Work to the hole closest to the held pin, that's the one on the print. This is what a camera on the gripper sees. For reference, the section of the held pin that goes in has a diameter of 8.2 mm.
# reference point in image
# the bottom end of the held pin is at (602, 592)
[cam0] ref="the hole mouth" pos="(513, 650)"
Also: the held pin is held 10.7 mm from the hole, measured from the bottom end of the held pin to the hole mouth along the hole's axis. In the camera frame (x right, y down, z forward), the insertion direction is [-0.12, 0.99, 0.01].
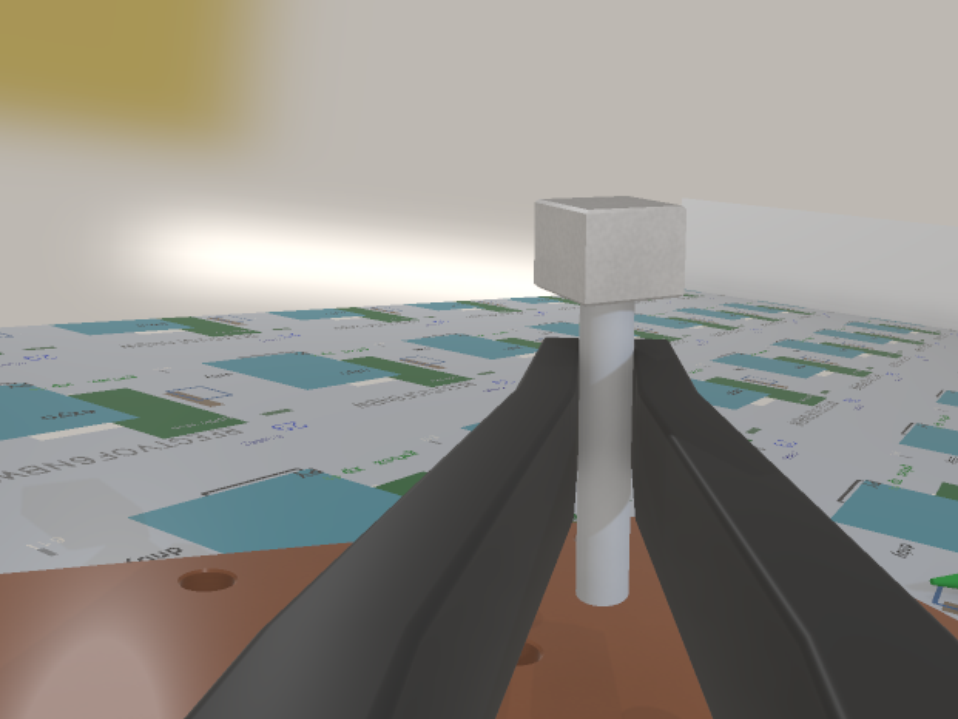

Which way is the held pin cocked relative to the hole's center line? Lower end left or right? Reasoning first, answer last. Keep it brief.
Lower end at (602, 592)
50 mm back along its center line: (607, 273)
If it were straight, that would be at (639, 270)
The difference has a component of 32.6 px left
At about 6.62 px/mm, that's 32.6 / 6.62 = 4.9 mm
Its back end leans asin(4.9 / 50) = 6° that way, so its lower end points right
=> right
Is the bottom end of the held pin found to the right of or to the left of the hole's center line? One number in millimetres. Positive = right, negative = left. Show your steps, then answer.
Lower end at (602, 592), hole at (513, 650)
Gap along the axis ≈ 10.7 mm
Pushed straight in, it lands at (594, 660)
Its miss has a component of 81.3 px right
Scale that way ≈ 6.46 px/mm
Offset = 81.3 / 6.46 = 12.6 mm
=> 12.6
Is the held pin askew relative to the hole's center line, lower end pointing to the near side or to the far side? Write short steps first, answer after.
If it were straight, the held pin would be seen about 68° from end-on
It's seen about 61° from end-on
Its back end leans 68 - 61 = 7° to the near side, so its lower end points to the far side
=> far side
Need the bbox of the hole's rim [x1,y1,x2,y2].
[485, 637, 540, 664]
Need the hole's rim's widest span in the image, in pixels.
55
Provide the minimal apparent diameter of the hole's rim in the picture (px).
26
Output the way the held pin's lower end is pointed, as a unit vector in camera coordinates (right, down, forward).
[-0.02, 0.99, 0.12]
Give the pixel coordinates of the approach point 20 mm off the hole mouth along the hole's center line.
(528, 522)
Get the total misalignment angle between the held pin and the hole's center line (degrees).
9
